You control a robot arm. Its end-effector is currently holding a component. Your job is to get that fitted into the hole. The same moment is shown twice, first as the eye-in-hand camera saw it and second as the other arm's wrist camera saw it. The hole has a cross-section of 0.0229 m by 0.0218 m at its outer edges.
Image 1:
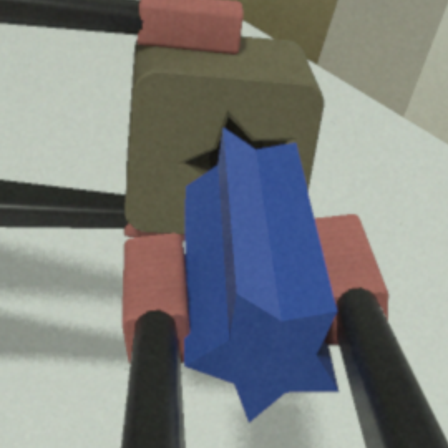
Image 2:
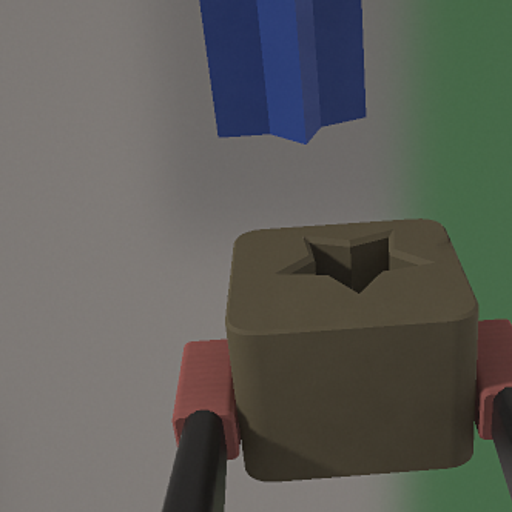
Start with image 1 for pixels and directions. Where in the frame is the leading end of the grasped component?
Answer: [247, 180]
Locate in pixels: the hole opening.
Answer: [239, 168]
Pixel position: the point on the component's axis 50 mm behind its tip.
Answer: [266, 333]
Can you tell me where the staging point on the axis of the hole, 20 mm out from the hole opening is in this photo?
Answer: [248, 212]
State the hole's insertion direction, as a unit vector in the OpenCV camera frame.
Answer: [-0.08, -0.53, 0.84]
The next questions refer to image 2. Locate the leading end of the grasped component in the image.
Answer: [288, 120]
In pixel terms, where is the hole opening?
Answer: [352, 257]
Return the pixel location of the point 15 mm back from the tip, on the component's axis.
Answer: [278, 14]
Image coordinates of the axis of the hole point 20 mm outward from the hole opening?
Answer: [347, 138]
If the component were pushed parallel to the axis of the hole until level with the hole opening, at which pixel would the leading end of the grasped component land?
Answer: [300, 265]
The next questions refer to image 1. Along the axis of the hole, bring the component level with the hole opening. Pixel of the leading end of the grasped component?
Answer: [236, 129]
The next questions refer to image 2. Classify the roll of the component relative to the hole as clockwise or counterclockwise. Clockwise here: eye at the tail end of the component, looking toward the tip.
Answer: counterclockwise
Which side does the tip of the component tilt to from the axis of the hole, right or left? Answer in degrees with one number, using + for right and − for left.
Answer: 0
